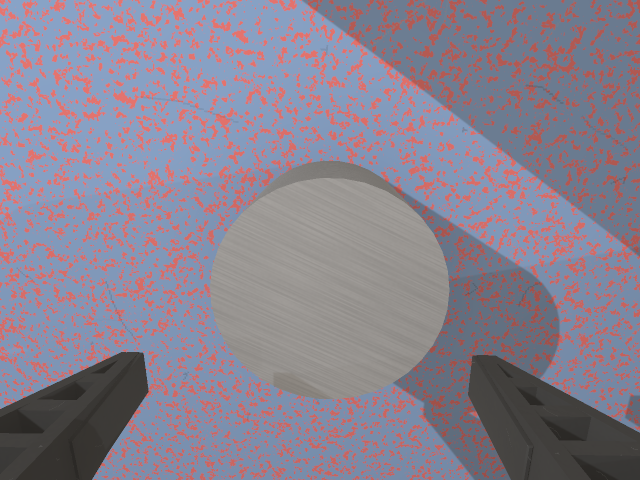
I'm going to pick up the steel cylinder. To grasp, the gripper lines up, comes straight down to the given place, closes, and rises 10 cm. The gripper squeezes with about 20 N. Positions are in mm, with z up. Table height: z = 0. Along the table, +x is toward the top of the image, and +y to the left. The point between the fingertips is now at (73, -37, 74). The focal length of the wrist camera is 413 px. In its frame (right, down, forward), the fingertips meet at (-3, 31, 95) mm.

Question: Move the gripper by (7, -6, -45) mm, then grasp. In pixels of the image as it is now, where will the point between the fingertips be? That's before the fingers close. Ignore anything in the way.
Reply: (331, 275)

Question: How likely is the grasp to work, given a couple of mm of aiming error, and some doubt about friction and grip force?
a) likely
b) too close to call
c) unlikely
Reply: a

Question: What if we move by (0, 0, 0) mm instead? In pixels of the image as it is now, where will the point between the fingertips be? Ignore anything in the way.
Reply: (306, 375)

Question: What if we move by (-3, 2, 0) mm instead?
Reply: (296, 383)

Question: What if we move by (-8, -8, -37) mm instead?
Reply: (337, 326)

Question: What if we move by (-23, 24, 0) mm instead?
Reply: (211, 453)

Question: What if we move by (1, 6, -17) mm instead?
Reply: (287, 331)

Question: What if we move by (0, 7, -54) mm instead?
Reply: (294, 284)

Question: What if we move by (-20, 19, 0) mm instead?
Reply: (230, 445)
